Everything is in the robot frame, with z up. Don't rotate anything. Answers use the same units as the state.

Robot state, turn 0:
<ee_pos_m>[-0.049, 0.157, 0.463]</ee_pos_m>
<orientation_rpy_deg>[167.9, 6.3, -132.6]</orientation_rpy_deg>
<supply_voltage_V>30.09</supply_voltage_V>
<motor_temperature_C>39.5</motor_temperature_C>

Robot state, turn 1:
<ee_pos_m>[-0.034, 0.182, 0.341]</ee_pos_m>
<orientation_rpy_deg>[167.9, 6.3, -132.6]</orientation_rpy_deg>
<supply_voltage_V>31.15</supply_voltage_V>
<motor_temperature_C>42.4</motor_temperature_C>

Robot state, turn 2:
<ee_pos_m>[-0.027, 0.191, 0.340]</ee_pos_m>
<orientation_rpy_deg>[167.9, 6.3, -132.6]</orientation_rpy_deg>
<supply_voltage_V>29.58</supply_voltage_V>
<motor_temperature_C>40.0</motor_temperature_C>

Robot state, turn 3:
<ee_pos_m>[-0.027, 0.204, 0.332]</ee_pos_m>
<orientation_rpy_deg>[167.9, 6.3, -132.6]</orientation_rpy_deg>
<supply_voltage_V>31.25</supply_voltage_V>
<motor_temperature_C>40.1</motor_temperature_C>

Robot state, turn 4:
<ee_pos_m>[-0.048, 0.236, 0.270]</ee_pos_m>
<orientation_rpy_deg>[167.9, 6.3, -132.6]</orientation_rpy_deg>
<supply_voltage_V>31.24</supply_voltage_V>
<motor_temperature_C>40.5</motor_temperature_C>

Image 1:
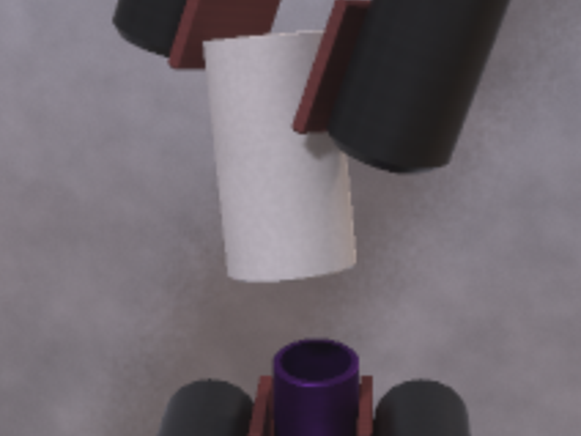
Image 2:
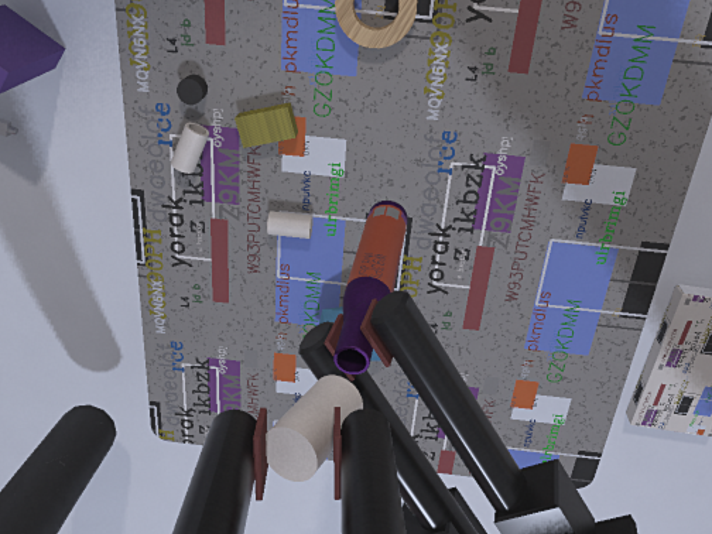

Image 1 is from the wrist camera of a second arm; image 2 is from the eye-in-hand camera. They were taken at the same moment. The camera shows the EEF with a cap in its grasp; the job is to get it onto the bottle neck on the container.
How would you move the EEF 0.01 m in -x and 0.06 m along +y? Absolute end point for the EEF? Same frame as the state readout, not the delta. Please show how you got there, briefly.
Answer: Now at [-0.048, 0.236, 0.270]
Move by [-0.010, 0.060, 0.000]
x: -0.048 - 0.010 = -0.058
y: 0.236 + 0.060 = 0.296
z: 0.270 + 0.000 = 0.270
Answer: [-0.058, 0.296, 0.270]
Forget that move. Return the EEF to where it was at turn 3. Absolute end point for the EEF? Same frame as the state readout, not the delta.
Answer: [-0.027, 0.204, 0.332]
